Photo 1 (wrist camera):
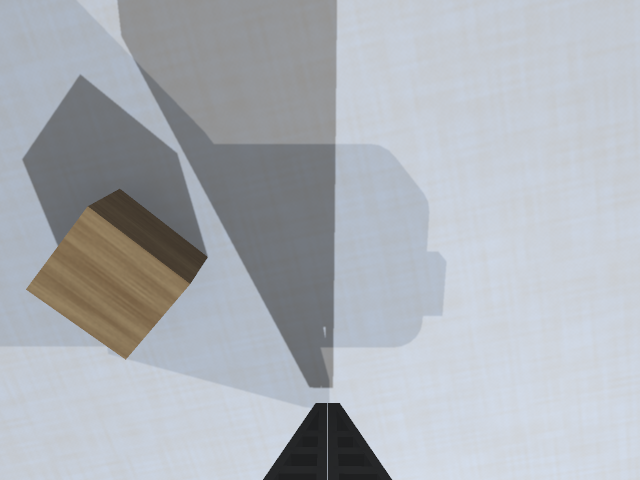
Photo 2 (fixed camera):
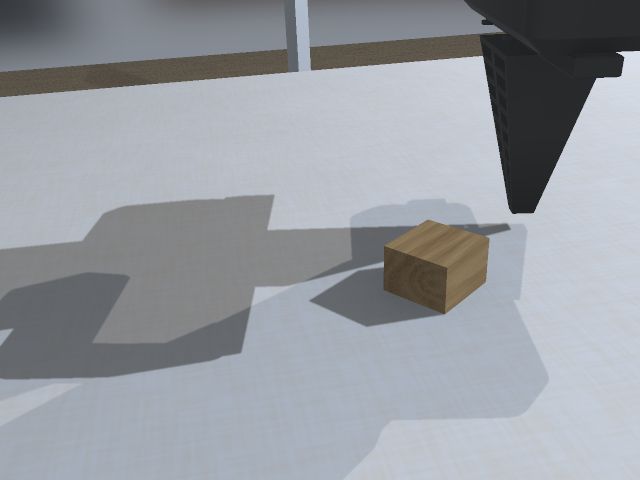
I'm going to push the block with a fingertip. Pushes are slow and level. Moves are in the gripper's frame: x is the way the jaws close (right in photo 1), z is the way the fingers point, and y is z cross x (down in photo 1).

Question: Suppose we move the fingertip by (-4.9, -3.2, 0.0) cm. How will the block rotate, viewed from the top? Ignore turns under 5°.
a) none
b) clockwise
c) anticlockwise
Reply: b

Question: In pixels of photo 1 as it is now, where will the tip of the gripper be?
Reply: (122, 302)

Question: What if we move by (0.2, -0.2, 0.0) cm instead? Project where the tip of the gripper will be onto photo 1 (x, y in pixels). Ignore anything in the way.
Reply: (334, 411)
